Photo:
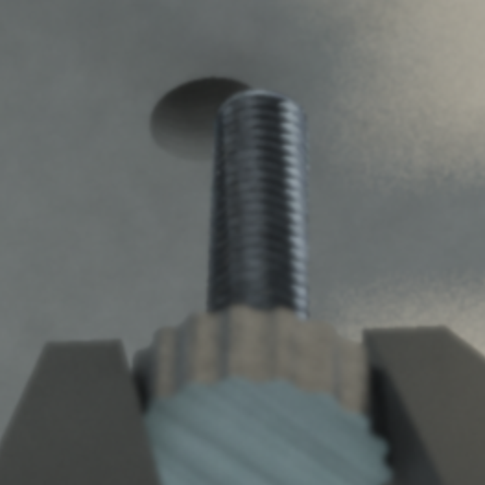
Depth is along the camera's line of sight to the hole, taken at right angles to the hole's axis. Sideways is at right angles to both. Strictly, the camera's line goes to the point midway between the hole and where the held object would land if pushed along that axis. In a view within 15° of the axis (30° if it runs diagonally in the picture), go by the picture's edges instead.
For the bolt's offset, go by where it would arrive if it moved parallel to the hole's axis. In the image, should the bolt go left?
Yes
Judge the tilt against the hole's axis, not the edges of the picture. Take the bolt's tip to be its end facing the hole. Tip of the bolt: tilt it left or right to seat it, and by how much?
Left by 11°
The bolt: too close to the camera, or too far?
Too close
